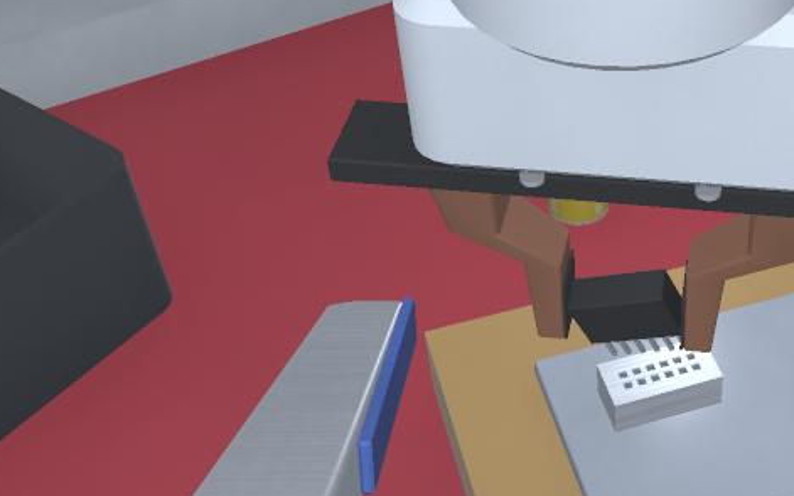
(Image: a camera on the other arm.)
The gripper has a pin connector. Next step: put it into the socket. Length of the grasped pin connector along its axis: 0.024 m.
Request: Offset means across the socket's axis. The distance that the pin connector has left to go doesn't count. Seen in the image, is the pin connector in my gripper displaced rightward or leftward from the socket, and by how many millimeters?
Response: Leftward, 2.1 mm
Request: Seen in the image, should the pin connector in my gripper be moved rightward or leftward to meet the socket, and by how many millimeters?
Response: Rightward, 2.1 mm
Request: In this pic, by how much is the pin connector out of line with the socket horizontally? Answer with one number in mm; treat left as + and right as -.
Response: +2.1 mm
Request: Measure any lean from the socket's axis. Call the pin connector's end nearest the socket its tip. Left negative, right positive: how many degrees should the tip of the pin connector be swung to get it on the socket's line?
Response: -19°
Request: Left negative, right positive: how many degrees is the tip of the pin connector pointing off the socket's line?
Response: 19°
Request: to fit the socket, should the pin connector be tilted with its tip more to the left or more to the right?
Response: left
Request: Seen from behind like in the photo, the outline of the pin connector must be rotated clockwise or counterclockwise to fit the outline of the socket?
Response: counterclockwise
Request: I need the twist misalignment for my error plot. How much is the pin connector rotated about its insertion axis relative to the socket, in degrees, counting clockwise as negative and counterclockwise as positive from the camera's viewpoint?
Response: -27°
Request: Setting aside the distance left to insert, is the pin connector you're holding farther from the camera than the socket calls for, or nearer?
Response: Nearer
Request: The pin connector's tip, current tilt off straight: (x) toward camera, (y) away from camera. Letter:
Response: y
